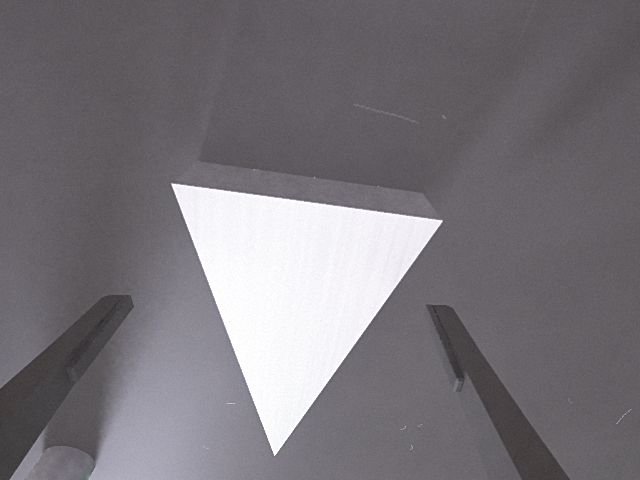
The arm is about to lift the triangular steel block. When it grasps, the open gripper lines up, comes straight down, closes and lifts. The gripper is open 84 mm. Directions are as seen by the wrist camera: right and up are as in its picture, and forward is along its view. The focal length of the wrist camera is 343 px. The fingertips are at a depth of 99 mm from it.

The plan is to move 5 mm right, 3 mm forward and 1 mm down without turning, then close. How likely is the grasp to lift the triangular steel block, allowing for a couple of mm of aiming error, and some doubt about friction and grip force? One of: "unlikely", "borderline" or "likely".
borderline
